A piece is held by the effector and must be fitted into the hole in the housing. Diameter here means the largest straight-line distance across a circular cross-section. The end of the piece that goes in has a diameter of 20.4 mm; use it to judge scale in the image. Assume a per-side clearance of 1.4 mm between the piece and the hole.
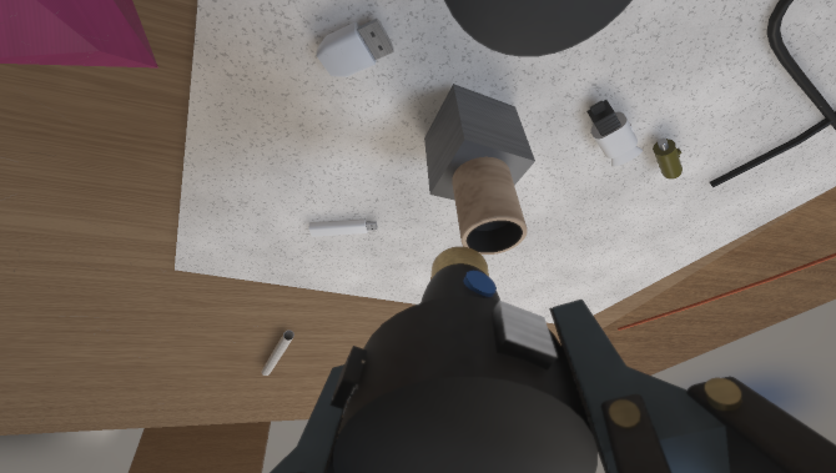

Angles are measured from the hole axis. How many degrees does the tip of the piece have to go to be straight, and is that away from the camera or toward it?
27°, toward the camera
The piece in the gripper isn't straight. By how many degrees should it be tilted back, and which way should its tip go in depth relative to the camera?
27°, tip toward the camera
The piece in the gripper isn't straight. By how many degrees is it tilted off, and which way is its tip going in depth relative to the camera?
27°, tip away from the camera
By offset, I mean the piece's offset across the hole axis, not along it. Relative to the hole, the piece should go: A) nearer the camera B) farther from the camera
B
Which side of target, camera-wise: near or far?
Near.
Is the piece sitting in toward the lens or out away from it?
in
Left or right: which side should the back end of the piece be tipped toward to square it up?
Right
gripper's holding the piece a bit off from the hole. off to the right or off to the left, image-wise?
to the left
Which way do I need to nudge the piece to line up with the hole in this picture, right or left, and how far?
Right, 15 mm
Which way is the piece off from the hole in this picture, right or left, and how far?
Left, 15 mm
